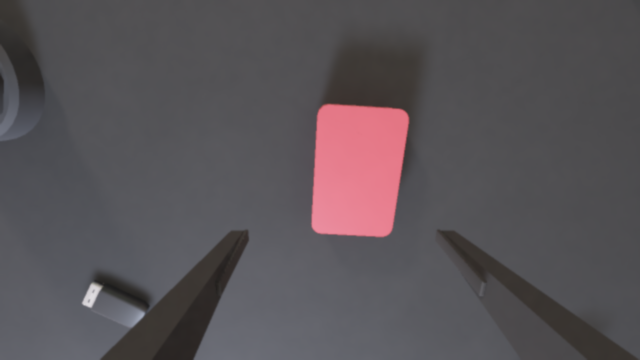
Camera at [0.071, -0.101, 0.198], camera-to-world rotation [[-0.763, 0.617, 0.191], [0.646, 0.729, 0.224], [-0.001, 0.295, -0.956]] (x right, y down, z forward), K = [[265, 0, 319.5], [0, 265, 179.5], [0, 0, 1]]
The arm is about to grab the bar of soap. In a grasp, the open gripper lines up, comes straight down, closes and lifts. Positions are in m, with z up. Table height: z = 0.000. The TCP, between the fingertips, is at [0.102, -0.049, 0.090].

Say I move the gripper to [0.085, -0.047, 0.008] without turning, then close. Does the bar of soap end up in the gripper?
Yes

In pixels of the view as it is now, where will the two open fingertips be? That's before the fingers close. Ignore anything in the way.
[294, 169] and [409, 169]

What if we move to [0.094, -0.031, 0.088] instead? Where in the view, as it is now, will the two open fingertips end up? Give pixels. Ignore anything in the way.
[287, 248] and [467, 248]

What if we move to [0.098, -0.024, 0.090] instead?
[293, 266] and [472, 266]

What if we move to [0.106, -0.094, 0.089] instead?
[167, 165] and [367, 165]

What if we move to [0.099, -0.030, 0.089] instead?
[281, 257] and [461, 257]

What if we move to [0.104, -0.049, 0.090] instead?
[245, 238] and [431, 238]

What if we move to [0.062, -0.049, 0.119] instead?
[314, 207] and [577, 207]

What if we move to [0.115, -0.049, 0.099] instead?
[221, 263] and [418, 263]
